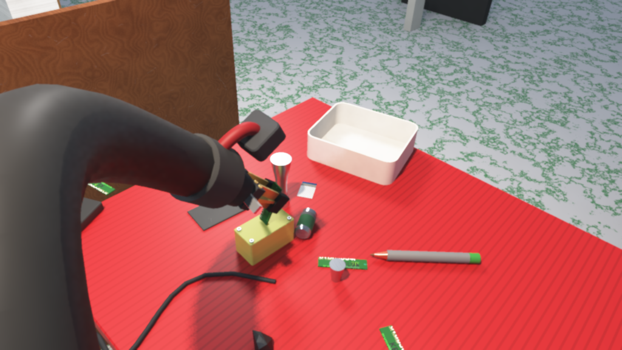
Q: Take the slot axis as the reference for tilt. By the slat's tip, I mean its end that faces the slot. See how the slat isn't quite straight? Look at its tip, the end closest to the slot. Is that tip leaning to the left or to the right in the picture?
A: Left
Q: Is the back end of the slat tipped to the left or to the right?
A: right
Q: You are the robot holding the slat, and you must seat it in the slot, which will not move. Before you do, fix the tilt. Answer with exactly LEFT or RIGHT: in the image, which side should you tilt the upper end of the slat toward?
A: LEFT
